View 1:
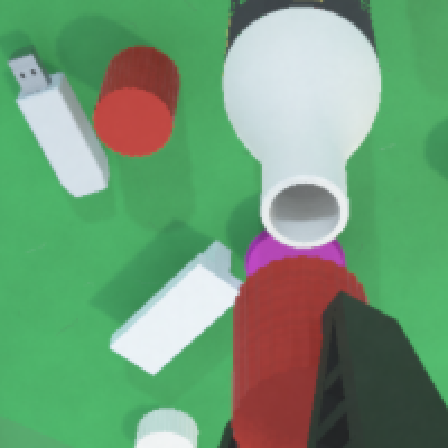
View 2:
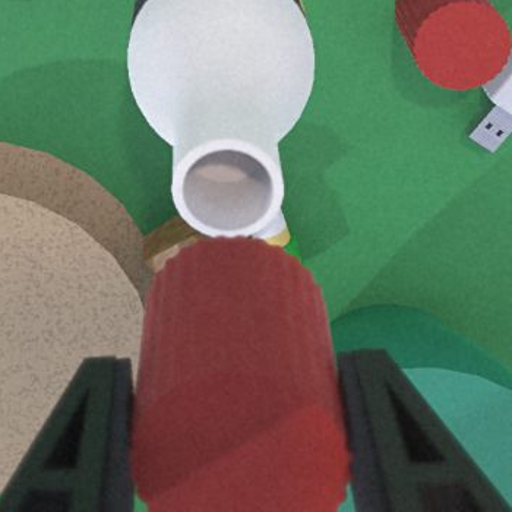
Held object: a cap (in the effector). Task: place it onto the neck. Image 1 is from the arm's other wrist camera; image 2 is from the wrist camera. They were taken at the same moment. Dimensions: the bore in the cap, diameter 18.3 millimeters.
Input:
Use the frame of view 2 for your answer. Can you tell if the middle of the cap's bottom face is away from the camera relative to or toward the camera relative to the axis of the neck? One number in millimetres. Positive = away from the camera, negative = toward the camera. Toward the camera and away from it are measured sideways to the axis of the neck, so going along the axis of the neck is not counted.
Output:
1.3
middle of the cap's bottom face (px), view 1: x=300, y=309
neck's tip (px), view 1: x=304, y=213
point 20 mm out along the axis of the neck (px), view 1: x=306, y=276
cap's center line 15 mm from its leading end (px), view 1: x=304, y=368
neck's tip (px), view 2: x=227, y=190
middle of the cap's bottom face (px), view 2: x=234, y=315
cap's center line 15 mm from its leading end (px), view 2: x=236, y=391
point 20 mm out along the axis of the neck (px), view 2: x=231, y=262
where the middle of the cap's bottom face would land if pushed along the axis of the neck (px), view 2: x=228, y=198
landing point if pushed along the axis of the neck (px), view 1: x=299, y=210
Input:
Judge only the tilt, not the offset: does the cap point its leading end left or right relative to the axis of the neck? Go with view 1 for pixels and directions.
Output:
left
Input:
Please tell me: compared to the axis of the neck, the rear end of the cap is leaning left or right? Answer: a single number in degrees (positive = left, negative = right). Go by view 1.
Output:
-2
